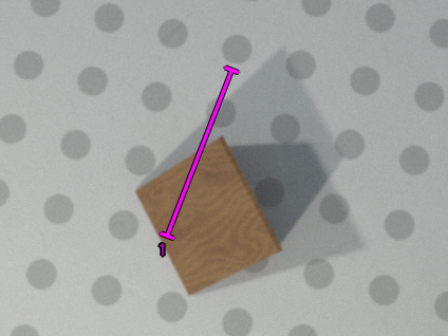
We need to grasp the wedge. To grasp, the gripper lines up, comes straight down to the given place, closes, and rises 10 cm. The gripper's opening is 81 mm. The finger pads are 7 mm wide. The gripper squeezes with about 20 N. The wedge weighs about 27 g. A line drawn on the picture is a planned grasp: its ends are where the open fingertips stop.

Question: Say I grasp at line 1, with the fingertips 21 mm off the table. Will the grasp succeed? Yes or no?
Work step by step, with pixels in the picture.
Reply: Open fingertips: (167, 235) and (231, 70)
Way in: clear.
The fingers overlap it by 6 mm from their tips.
They meet a corner or a slope.
That's too steep for friction to hold.
Answer: No
